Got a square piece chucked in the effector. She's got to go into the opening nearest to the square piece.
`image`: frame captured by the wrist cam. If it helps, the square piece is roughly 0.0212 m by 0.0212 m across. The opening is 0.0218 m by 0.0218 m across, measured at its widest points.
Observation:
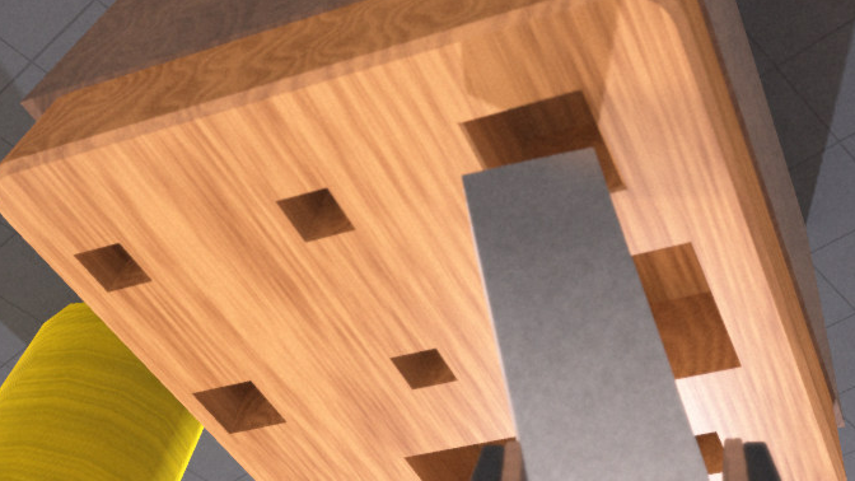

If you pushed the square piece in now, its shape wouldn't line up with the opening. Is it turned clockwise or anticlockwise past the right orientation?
It's turned clockwise past it.
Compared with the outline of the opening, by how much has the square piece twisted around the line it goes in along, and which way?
Clockwise, 18.1°.
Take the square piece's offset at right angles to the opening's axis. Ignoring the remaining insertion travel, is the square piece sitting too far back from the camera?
Yes.
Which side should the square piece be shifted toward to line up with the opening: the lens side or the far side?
the lens side
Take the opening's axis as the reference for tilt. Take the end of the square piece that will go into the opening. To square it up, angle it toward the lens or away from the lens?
Away from the lens
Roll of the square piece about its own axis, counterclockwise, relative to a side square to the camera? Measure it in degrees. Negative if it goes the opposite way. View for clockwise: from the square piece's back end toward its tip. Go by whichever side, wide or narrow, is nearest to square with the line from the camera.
-6.0
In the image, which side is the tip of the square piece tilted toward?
Left
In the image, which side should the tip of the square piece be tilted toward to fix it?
Right
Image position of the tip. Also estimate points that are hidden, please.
(531, 199)
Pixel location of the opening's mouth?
(544, 156)
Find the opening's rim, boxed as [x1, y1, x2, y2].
[461, 91, 623, 215]
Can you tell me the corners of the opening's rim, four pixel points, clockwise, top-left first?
(461, 124), (581, 91), (623, 187), (511, 215)
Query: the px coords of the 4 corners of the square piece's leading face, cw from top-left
(463, 174), (589, 147), (591, 221), (477, 247)
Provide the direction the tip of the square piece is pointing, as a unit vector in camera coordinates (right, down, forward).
[-0.27, -0.72, 0.64]
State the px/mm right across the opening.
5.7
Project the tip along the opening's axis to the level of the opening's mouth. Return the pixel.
(537, 159)
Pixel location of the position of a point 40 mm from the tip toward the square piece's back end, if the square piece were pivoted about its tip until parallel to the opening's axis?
(500, 400)
